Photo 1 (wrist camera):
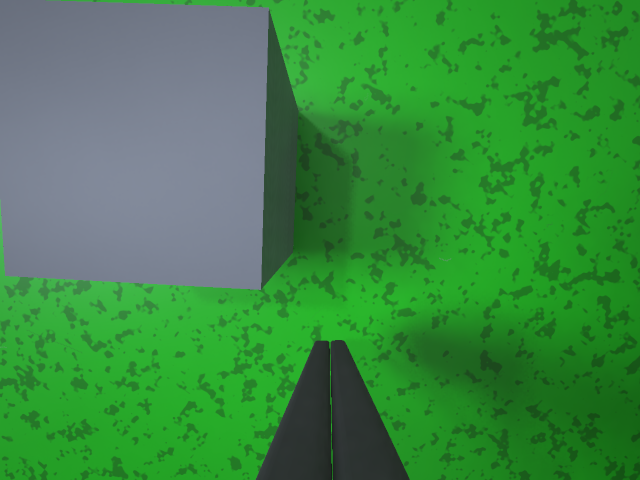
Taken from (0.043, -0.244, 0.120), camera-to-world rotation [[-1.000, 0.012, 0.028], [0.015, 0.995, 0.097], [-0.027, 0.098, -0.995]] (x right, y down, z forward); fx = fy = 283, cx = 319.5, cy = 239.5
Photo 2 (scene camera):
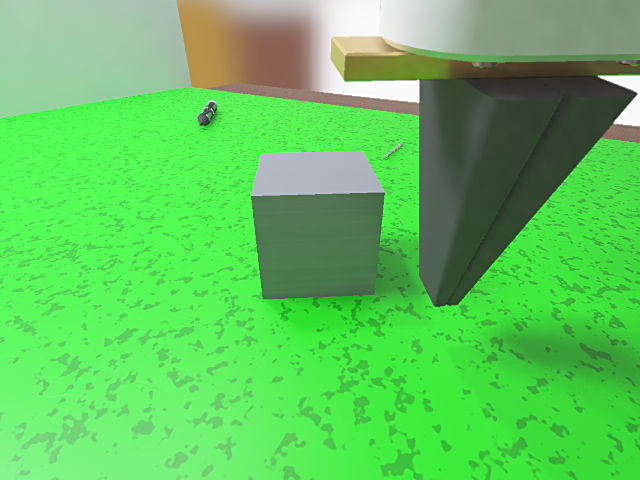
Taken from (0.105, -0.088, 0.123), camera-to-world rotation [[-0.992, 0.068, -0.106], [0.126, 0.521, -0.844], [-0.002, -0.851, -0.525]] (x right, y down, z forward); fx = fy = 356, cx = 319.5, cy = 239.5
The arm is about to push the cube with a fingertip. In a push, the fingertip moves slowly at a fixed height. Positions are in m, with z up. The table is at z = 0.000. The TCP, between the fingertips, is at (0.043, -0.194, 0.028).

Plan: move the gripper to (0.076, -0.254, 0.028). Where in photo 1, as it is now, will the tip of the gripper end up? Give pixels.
(225, 183)

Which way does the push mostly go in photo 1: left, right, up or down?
up

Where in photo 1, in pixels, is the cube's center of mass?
(193, 169)

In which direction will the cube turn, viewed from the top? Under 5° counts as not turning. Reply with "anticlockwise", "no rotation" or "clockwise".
anticlockwise
